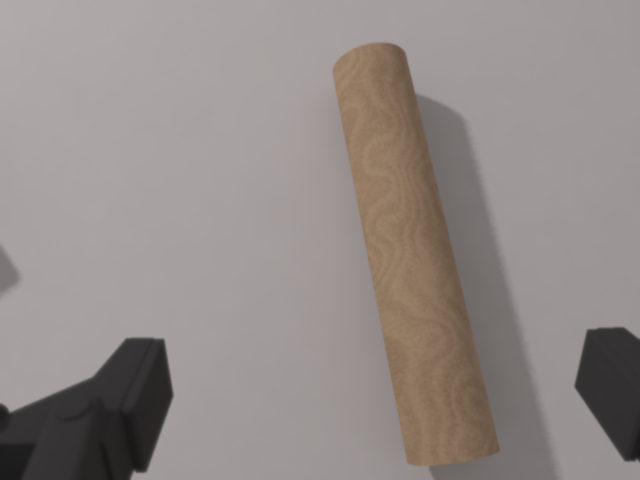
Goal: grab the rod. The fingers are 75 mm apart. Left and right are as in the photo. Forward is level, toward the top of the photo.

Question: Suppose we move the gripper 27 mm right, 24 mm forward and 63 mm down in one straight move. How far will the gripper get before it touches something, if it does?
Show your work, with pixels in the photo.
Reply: Path of the gripper's tip: [374, 362] to [439, 292]
Height above the table: 114 mm to 51 mm
Nothing is in the way.
Answer: All the way
